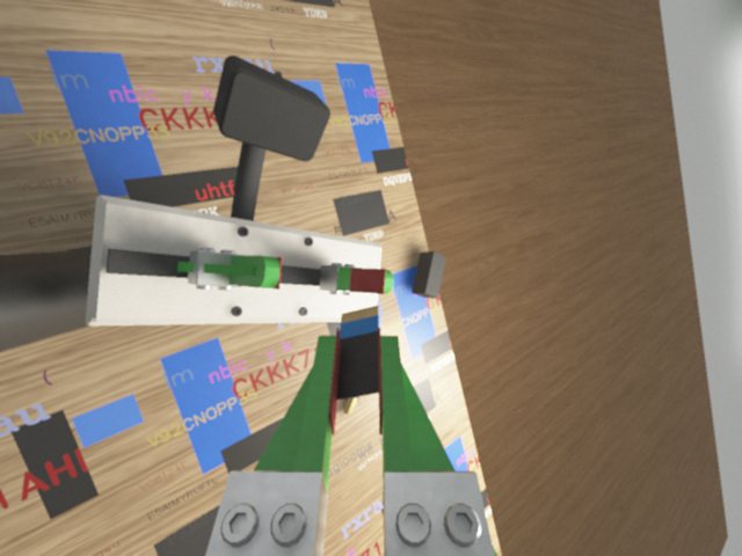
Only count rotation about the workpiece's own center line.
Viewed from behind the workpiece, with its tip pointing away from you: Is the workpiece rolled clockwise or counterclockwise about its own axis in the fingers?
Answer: Counterclockwise

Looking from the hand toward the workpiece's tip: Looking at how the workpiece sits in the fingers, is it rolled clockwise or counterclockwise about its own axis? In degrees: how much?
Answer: Counterclockwise, 19 degrees

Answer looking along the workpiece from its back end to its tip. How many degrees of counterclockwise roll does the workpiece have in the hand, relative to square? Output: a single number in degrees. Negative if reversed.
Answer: 19

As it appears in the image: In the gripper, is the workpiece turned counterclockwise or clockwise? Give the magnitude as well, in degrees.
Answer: Counterclockwise, 19 degrees
